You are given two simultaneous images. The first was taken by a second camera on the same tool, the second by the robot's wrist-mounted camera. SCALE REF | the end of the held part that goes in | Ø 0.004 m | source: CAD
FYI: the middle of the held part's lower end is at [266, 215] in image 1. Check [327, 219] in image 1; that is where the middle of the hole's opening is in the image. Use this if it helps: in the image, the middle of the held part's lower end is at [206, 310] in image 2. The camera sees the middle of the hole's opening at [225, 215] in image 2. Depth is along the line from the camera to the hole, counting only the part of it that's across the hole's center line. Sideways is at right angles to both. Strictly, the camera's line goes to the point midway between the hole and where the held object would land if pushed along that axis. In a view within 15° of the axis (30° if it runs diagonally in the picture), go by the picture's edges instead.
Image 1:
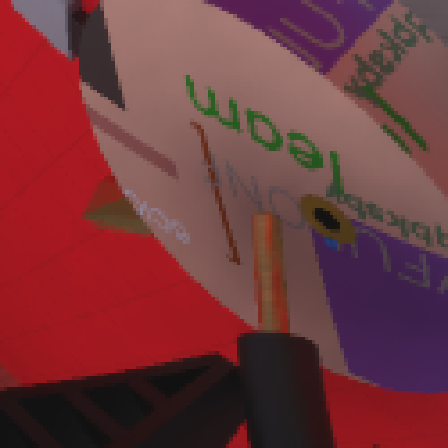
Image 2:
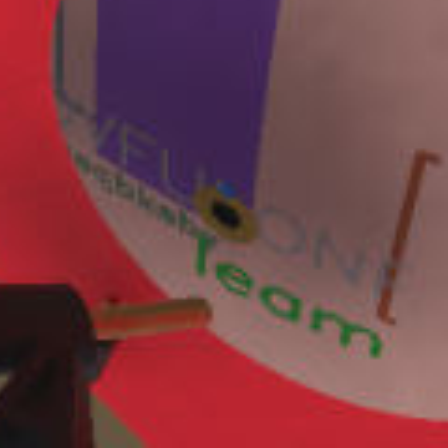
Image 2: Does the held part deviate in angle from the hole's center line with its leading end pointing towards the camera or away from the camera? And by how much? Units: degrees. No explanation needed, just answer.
5° away
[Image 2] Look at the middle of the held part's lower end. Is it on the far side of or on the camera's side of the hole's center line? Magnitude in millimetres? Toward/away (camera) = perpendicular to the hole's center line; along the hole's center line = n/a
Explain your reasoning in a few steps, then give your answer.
Image 2: leading end at [206, 310], hole at [225, 215]
Image 1: leading end at [266, 215], hole at [327, 219]
Let g be the gap along the axis, d the offset away from image 2's camera, and s the offset to the right in image 2
s ≈ 5.7 mm
In image 2 it looks 11.9 mm out along the axis: 0.81 g + 0.59 d - 0.02 s = 11.9
In image 1 it looks 5.1 mm out along the axis: 0.85 g - 0.52 d + 0.07 s = 5.1
Solving: g = 9.8 mm, d = 6.9 mm
Answer: 6.9 mm to the far side
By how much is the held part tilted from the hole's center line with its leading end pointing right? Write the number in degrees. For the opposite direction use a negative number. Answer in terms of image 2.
+33
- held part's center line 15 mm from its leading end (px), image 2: [98, 323]
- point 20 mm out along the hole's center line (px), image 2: [139, 309]
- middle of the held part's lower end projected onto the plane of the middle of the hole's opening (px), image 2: [243, 265]
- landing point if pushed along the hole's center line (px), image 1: [301, 170]
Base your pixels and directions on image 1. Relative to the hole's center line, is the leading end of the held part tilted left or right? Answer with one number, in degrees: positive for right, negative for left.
-33
